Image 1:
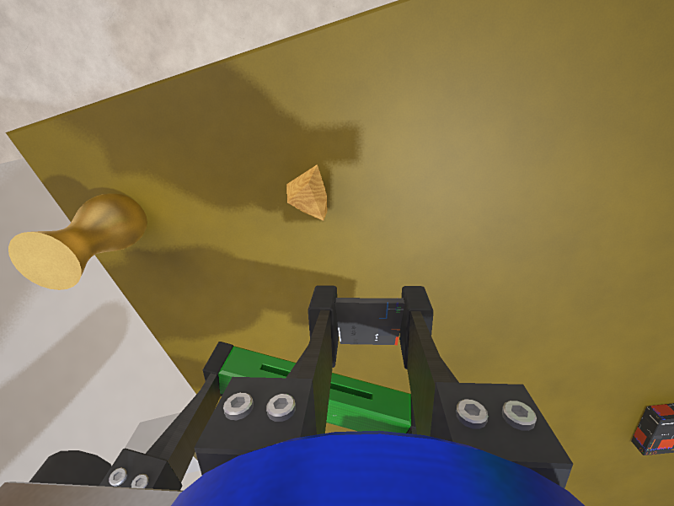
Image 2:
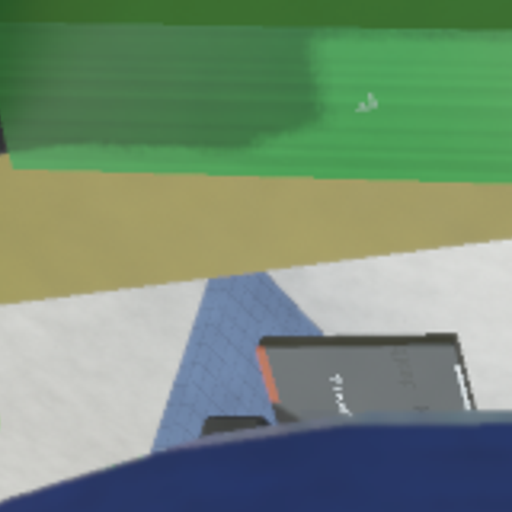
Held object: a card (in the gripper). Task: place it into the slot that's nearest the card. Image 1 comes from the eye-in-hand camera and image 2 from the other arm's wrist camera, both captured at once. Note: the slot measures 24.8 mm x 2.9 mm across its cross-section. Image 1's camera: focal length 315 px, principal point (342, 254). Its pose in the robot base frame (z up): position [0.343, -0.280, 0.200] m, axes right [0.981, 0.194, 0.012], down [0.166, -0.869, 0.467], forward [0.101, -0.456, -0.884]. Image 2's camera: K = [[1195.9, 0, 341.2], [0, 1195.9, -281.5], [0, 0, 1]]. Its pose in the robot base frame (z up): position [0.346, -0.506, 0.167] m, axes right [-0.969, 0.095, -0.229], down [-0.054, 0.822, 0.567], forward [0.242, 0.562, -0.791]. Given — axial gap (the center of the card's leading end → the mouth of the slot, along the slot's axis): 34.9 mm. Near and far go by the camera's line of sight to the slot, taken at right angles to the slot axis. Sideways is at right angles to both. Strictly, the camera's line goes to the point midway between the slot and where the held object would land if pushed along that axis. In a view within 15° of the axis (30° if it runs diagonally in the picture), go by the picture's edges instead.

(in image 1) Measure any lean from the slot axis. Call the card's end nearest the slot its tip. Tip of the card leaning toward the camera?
No
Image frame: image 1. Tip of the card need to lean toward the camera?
Yes
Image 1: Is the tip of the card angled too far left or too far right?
Too far right
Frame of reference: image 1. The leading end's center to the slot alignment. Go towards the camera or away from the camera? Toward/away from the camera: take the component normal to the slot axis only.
Towards
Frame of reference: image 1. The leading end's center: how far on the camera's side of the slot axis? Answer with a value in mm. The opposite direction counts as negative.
-2.2
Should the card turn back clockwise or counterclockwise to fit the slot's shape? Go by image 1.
clockwise
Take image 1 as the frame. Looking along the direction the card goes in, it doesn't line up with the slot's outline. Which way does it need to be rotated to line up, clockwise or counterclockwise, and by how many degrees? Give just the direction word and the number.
clockwise 8
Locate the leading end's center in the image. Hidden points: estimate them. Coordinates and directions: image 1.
(368, 342)
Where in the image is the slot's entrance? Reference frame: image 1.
(347, 389)
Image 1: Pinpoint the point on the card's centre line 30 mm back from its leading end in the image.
(369, 303)
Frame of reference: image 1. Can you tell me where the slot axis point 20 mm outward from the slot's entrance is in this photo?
(356, 365)
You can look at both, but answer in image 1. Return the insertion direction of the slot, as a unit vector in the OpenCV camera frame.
[-0.19, 0.79, 0.59]
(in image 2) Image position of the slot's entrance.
(349, 123)
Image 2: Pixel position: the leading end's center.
(354, 340)
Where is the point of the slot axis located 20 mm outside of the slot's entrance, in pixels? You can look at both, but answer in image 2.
(360, 263)
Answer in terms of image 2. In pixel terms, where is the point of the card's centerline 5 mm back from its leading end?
(364, 377)
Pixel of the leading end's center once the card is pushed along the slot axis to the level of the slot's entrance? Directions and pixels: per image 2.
(335, 108)
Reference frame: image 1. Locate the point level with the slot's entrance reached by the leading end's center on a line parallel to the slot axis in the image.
(351, 387)
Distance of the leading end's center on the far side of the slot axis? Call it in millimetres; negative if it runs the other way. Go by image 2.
2.2
